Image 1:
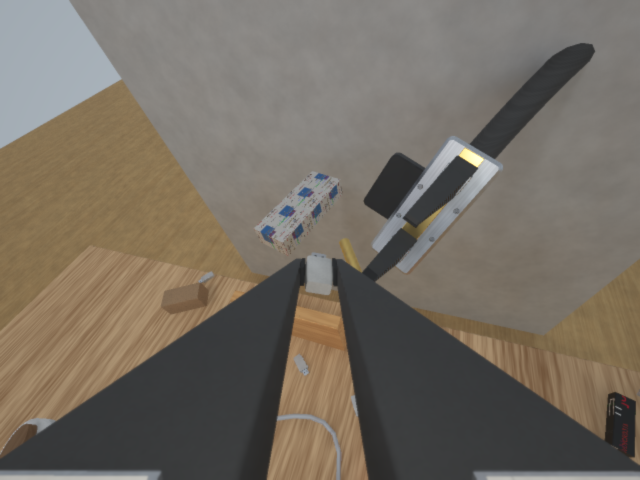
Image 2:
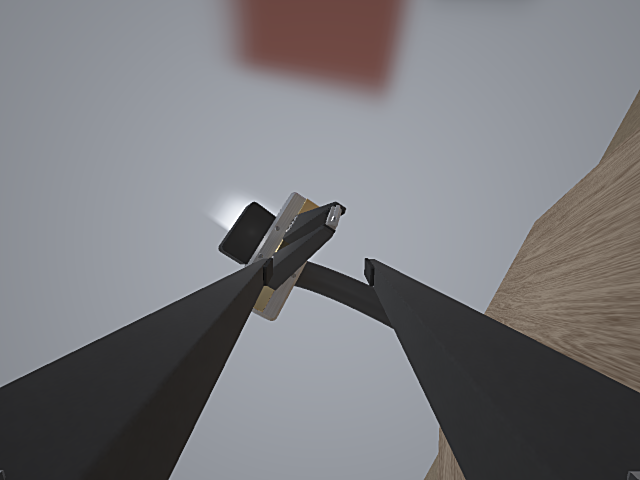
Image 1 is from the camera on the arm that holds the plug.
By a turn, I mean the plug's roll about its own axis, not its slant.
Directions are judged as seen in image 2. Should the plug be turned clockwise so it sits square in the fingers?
Yes
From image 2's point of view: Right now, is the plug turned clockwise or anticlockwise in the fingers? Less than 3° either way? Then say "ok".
Anticlockwise
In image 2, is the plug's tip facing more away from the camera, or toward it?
Toward
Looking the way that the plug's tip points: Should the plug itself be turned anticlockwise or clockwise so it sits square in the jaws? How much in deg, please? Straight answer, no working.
Anticlockwise, 11°
